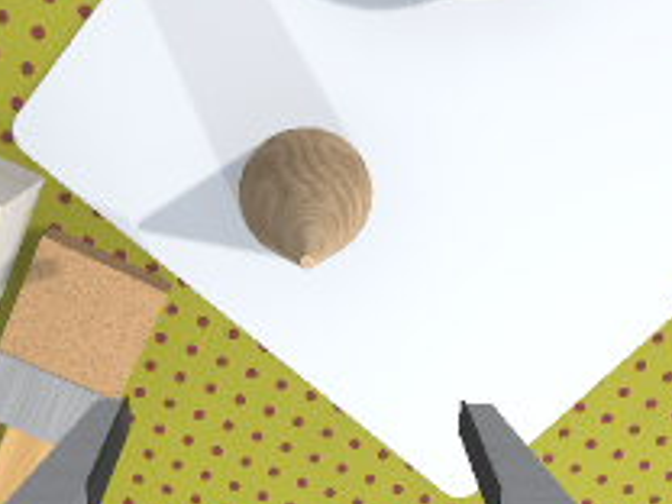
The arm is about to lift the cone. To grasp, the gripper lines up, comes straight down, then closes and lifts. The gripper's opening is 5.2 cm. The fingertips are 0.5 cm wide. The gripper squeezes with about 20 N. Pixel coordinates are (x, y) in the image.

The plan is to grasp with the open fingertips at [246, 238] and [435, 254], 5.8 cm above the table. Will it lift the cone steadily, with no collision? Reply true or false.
true
